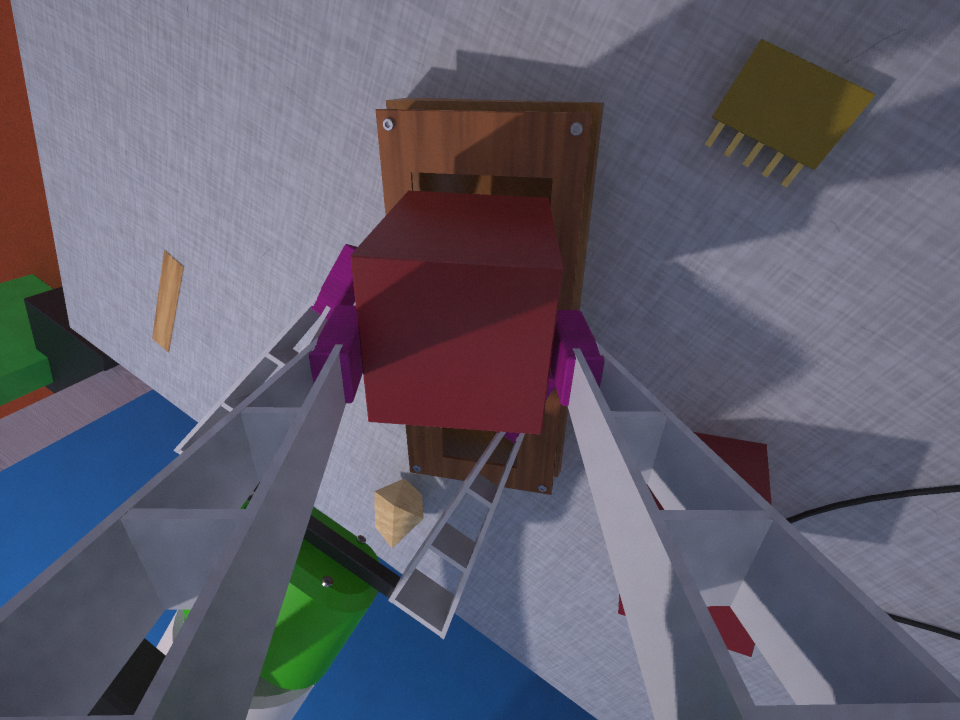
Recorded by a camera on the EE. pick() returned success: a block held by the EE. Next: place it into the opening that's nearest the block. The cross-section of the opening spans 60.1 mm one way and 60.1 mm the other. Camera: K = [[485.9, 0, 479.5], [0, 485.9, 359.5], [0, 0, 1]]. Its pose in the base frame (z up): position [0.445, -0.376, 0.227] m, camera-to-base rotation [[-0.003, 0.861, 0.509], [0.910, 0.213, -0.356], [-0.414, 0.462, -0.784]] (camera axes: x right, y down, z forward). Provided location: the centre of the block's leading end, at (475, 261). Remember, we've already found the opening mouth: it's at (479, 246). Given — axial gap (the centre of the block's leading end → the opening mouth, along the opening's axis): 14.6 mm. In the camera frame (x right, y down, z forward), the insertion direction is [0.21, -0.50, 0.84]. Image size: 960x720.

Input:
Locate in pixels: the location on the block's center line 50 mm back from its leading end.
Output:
(464, 312)
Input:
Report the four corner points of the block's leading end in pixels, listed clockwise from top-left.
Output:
(408, 190), (548, 197), (535, 323), (413, 315)
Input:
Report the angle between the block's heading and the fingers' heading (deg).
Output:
6 deg
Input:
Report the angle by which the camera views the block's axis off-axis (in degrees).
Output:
20 deg
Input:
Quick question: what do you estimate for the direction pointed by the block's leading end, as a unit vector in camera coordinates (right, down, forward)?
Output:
[0.07, -0.52, 0.85]
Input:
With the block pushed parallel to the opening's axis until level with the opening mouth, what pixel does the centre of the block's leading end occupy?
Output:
(483, 250)
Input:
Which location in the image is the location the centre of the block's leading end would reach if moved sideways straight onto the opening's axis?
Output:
(472, 256)
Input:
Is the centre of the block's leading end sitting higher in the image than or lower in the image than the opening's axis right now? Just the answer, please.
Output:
lower
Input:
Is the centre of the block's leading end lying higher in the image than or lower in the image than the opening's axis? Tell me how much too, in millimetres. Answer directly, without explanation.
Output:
lower, 2 mm
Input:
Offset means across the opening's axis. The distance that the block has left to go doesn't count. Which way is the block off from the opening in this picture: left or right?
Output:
right
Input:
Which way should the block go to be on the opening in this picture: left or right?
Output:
left
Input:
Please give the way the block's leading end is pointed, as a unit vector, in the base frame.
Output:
[-0.01, -0.35, -0.94]
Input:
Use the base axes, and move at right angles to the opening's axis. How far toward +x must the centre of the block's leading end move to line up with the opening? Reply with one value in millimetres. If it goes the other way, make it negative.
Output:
-2
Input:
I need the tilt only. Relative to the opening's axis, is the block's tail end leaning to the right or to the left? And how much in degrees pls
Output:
right, 8 deg
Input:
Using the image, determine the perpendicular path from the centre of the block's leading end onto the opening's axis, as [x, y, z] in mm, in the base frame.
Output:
[-1.8, -1.6, 0.3]
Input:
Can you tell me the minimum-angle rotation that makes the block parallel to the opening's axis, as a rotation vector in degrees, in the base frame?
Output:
[8, -1, 0]
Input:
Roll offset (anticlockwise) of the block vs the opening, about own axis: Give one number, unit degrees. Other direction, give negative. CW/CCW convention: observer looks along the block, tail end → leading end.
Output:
-2
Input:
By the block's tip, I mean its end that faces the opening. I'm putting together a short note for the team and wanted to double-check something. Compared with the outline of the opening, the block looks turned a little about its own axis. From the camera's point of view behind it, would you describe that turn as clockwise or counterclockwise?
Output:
Clockwise
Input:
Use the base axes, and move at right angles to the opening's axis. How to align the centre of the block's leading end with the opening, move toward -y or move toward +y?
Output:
-y
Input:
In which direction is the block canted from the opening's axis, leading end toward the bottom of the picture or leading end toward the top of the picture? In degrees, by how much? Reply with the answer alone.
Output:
up, 1 deg
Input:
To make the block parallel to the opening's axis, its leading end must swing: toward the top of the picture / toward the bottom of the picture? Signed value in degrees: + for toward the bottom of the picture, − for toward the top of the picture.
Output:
+1
